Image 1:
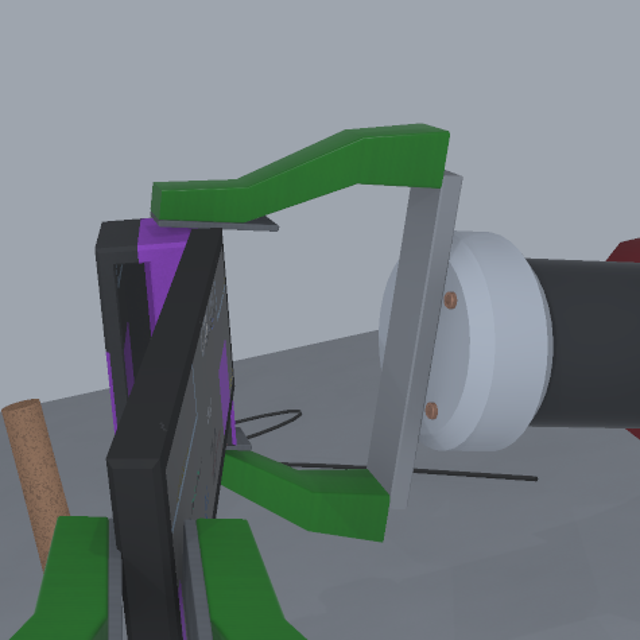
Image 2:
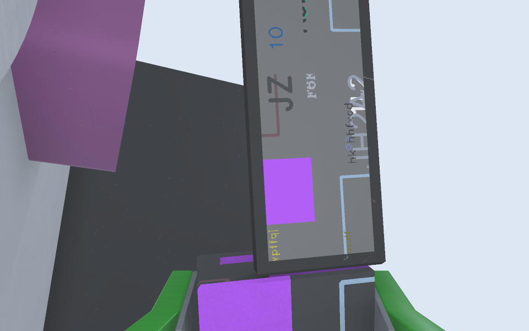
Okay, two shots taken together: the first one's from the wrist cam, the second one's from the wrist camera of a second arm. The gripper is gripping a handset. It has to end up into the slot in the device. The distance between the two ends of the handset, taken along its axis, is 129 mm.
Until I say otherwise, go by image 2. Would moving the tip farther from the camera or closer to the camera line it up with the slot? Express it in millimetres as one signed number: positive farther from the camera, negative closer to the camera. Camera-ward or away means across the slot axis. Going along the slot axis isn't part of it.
18
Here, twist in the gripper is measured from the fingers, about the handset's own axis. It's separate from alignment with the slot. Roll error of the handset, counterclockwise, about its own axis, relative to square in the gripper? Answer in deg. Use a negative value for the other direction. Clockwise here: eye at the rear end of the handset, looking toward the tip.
6
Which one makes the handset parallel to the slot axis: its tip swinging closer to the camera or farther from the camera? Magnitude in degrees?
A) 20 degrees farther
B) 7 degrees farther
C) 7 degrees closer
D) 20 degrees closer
B
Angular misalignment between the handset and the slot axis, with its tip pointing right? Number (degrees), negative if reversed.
2
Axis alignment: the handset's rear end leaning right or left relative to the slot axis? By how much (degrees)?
2 degrees left
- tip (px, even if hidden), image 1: [213, 307]
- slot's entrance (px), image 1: [140, 345]
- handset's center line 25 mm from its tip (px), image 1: [206, 342]
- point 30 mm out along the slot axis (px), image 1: [136, 389]
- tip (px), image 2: [319, 268]
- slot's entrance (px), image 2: [280, 254]
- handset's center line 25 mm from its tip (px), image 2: [315, 197]
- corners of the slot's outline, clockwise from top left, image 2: [220, 256], [332, 246], [340, 252], [221, 263]
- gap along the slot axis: 1 mm
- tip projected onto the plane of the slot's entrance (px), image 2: [320, 269]
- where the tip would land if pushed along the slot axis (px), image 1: [213, 307]
